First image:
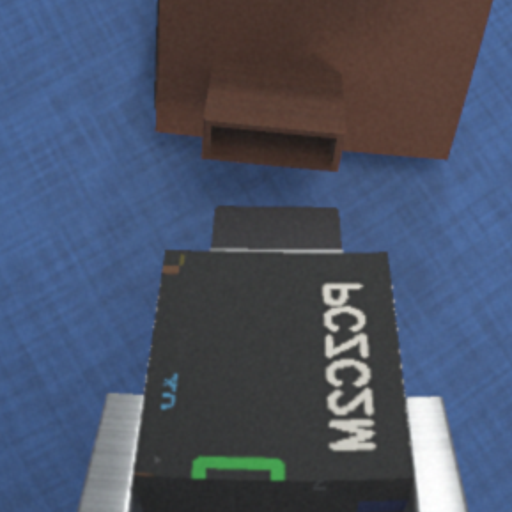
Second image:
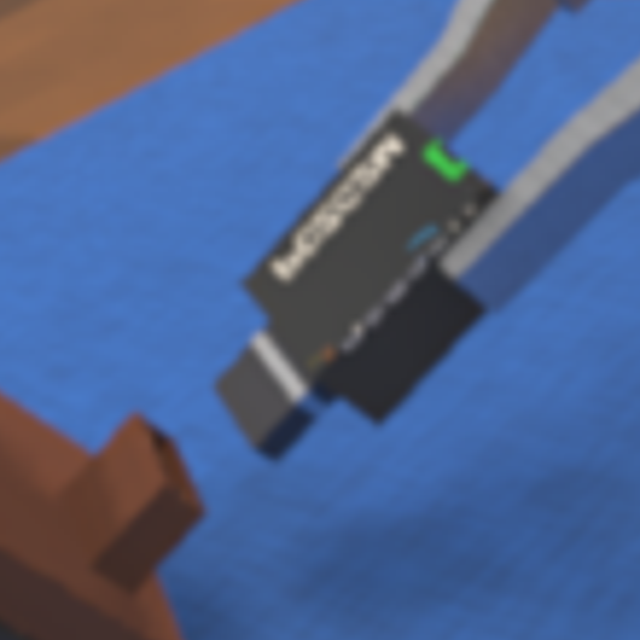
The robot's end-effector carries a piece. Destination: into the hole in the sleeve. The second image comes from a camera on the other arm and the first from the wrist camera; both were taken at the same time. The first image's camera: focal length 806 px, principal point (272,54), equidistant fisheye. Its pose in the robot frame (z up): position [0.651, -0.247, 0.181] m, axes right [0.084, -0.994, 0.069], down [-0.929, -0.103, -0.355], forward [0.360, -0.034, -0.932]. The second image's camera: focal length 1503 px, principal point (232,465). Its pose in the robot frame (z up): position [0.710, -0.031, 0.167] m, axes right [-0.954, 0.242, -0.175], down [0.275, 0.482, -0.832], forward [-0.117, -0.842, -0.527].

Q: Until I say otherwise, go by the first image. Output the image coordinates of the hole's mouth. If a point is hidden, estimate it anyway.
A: (272,146)

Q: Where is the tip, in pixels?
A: (276,217)

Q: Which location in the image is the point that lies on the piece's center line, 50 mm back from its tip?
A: (273,458)

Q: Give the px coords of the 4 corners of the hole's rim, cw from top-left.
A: (211,125), (337,138), (331,166), (209,154)

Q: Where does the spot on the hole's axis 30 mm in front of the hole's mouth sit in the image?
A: (267,263)

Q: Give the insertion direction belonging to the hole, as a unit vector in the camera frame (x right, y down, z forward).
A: [0.03, -0.54, 0.84]

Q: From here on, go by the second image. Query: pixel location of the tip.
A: (242,424)

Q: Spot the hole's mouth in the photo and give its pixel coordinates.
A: (170,459)

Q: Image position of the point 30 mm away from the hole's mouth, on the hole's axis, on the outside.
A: (286,332)

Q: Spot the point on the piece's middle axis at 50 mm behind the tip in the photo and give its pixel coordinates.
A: (438,208)

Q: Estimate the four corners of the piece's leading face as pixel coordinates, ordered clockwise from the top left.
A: (212,388), (233,402), (273,463), (251,448)

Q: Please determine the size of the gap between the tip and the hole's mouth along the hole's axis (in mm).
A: 12 mm

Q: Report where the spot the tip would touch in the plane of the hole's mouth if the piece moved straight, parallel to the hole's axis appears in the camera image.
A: (197,474)

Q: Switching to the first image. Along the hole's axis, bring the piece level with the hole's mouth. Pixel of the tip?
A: (278,174)

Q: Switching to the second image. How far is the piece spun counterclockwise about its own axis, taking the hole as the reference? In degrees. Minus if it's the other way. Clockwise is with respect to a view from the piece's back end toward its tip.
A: 6

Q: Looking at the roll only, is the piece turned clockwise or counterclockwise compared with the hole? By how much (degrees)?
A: counterclockwise, 6°

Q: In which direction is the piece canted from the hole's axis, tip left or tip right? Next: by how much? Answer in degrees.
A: 0°

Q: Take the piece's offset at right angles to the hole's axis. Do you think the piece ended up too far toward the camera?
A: No

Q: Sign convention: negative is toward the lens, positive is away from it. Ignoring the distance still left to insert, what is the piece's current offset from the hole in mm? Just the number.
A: 5

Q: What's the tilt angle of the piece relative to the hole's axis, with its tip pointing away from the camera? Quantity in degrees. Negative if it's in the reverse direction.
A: -1

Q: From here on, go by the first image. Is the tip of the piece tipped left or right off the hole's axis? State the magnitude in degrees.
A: left, 1°

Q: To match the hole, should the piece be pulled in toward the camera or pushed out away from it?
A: Pulled in
